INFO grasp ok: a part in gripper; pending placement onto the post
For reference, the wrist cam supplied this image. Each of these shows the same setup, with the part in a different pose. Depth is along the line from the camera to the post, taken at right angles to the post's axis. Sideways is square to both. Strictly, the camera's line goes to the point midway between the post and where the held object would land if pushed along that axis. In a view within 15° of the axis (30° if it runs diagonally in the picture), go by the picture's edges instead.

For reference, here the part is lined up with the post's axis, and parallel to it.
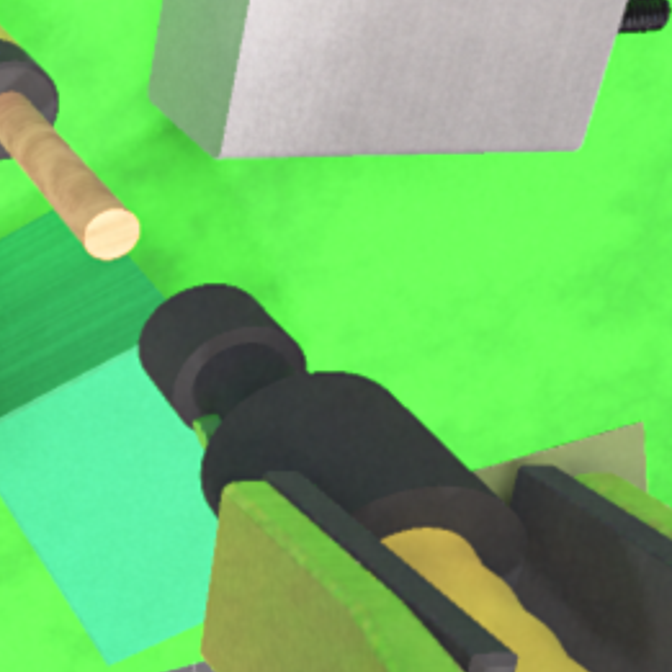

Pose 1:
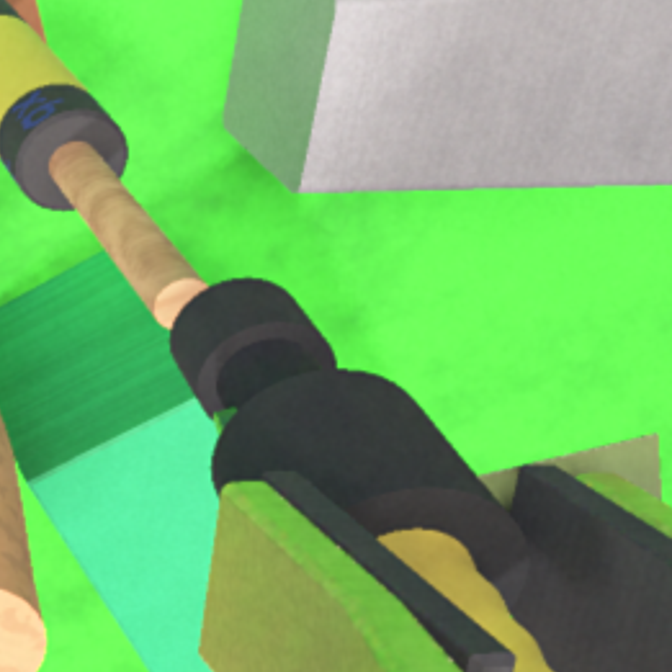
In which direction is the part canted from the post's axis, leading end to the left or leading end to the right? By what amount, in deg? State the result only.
Right, 2.8 degrees
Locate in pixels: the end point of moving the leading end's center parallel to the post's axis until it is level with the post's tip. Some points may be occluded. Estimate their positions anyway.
(188, 275)

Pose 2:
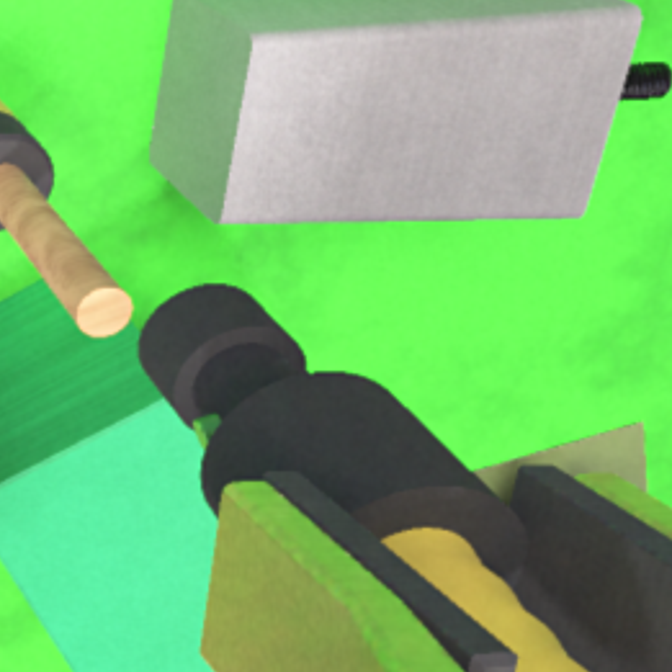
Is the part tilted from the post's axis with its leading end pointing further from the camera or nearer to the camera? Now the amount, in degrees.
Nearer, 1.4 degrees
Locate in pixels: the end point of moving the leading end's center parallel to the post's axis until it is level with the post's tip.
(128, 256)

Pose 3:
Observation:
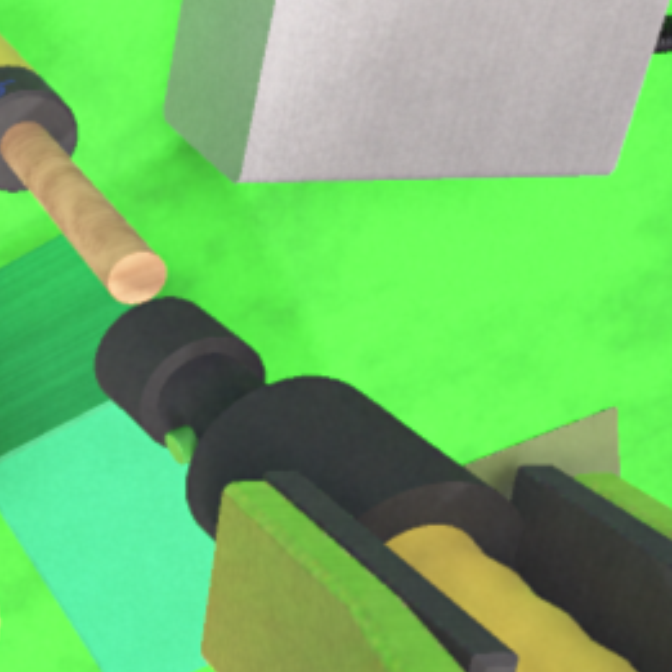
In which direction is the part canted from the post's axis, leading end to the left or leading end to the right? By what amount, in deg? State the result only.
Left, 6.7 degrees
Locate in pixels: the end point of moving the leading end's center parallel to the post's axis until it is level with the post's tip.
(102, 288)

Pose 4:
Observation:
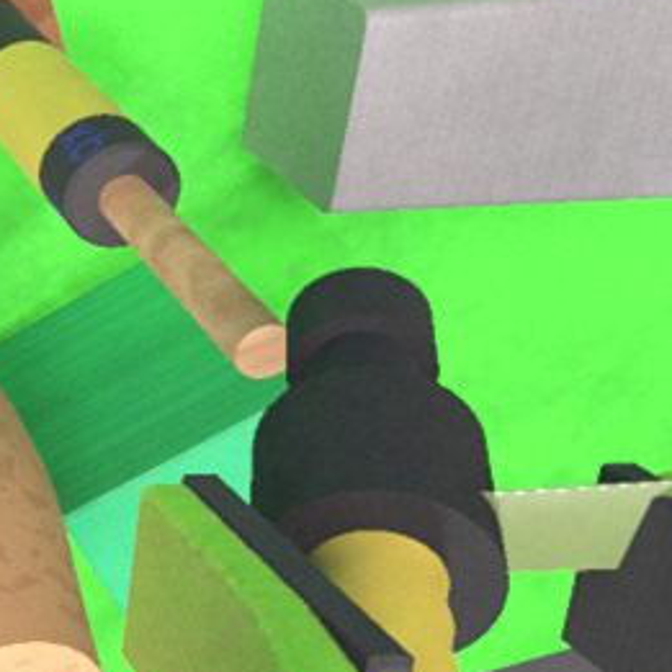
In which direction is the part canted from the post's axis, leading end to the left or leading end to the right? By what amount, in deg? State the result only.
Right, 19.1 degrees
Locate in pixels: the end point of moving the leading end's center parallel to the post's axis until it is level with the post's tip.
(333, 297)

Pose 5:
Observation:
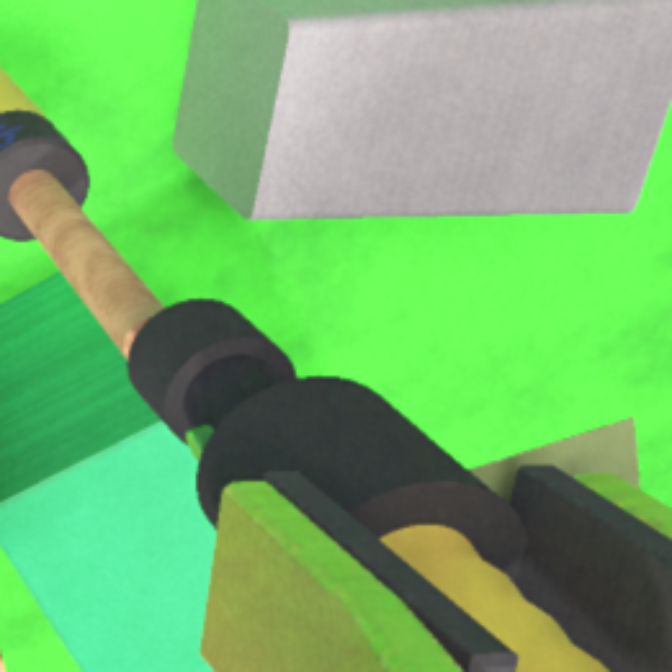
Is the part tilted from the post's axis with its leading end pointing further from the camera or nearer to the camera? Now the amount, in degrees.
Further, 1.2 degrees
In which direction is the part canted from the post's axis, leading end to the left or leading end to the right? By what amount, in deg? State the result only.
Left, 2.7 degrees
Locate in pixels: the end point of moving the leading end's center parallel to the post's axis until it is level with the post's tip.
(167, 328)
